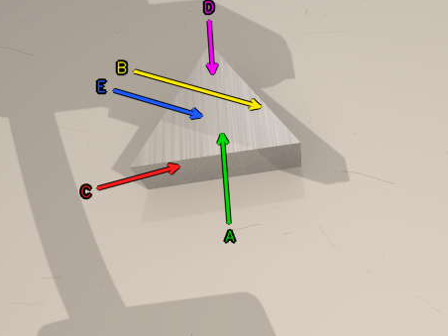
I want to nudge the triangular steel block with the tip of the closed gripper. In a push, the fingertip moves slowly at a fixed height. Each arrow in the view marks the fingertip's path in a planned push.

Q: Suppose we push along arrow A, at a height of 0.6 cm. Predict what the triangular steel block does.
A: It slides along with almost no turn.
